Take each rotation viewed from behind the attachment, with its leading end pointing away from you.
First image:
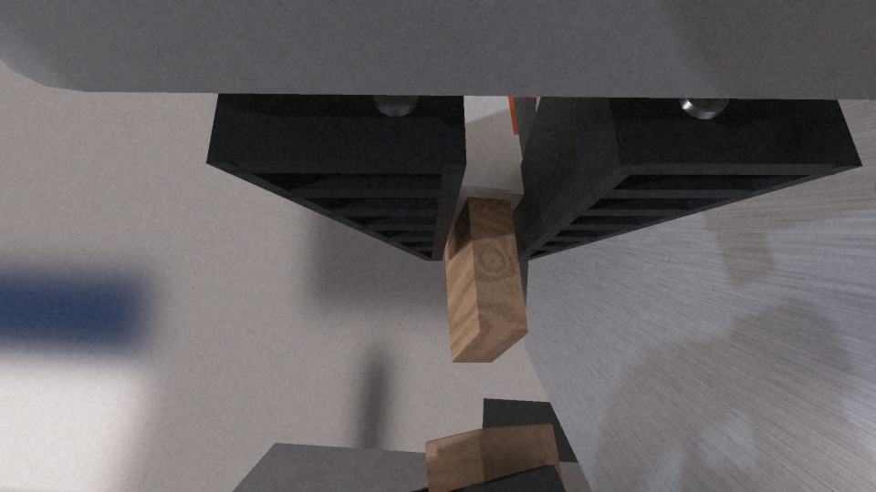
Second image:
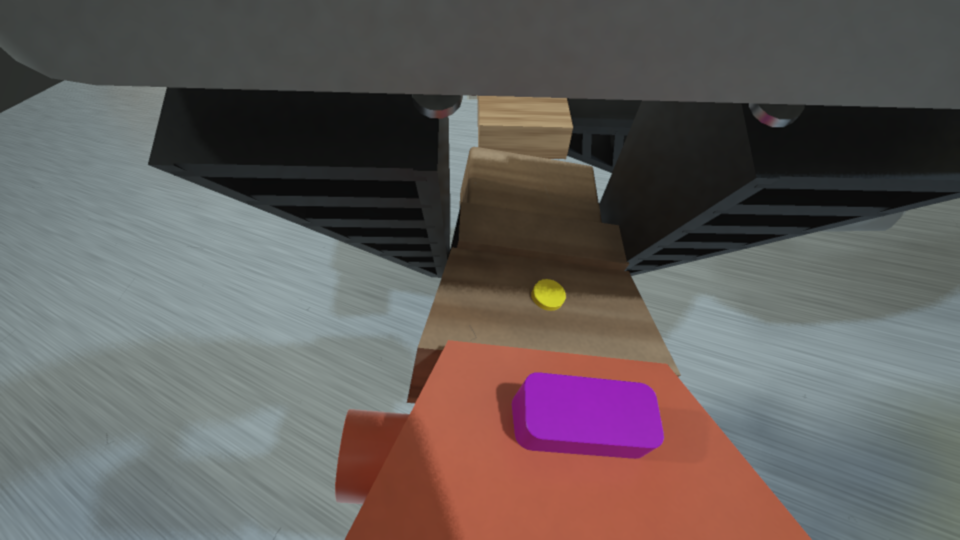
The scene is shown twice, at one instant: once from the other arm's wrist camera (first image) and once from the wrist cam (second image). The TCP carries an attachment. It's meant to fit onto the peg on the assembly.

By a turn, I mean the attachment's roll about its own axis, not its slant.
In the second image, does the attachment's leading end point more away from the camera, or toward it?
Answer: Away
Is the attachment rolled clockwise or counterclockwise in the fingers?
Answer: Clockwise
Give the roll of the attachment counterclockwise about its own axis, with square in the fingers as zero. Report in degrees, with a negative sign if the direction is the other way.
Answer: -9
